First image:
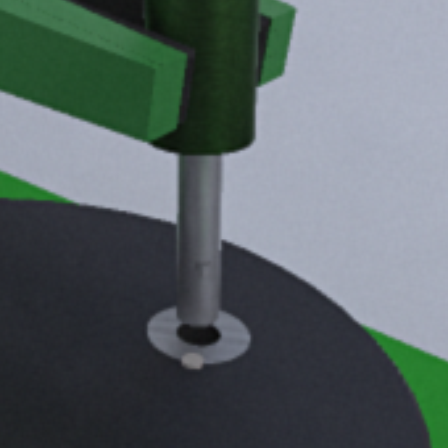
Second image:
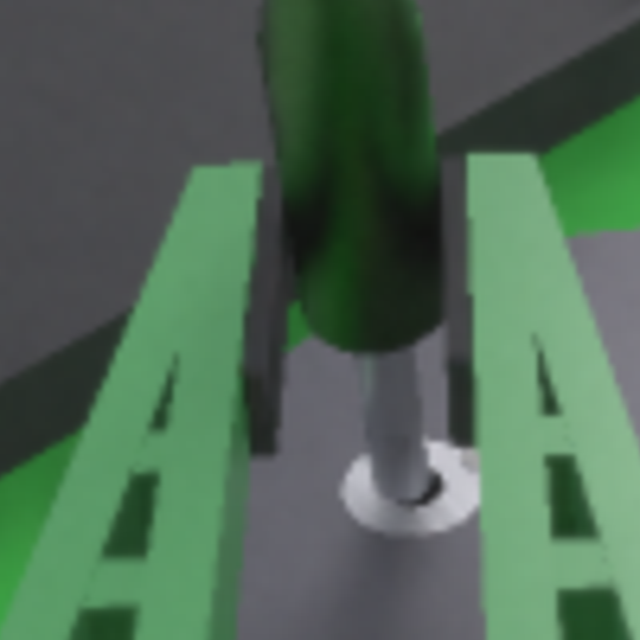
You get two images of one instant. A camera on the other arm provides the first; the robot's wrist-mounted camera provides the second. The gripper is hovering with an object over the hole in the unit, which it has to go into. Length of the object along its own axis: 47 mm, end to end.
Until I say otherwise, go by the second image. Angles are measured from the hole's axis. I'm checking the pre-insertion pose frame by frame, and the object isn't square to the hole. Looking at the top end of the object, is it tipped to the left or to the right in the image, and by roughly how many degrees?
To the left, about 2°
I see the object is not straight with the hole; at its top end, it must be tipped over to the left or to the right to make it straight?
It must be tipped to the right.
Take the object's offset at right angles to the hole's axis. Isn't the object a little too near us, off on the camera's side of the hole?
Yes
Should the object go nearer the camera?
No
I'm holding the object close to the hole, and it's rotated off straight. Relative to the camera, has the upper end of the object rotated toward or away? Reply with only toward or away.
toward
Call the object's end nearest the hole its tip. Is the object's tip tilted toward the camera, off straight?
No.
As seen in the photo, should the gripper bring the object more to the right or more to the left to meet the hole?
It should bring it more to the right.
